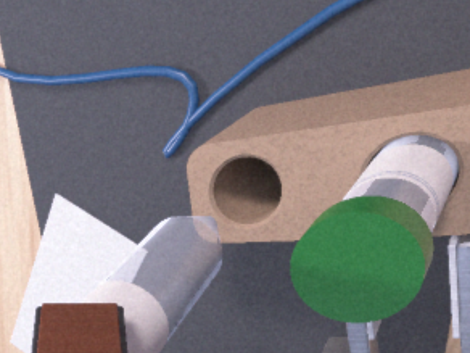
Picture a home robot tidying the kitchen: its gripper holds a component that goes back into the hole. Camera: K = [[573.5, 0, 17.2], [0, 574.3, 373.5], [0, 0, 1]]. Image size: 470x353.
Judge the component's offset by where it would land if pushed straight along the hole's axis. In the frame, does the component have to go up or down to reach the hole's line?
It has to go down in the frame.

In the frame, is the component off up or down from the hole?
up

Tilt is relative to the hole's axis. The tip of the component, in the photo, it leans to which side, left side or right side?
left

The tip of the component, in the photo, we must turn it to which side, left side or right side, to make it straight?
right

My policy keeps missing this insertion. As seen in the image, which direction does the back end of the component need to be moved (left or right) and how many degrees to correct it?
Left, 4 degrees

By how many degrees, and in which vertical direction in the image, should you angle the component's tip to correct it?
2° down
